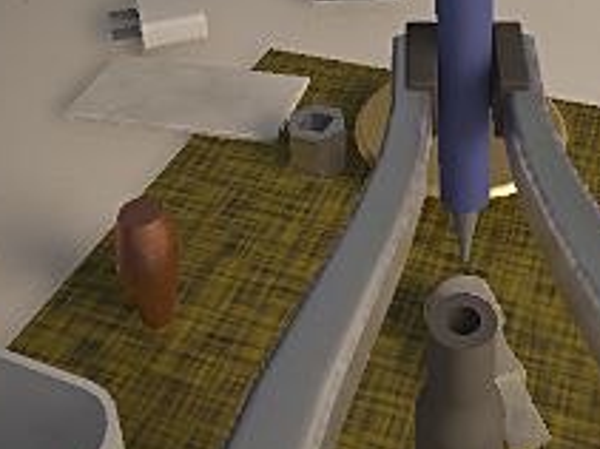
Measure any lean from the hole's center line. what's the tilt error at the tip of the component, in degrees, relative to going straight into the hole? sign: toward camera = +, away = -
-2°
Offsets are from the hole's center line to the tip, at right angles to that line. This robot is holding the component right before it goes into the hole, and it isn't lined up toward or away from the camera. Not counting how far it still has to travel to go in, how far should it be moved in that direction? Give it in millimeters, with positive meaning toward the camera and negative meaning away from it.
+2 mm
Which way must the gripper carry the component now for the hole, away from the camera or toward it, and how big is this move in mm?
Toward the camera, 2 mm.
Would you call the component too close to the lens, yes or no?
No
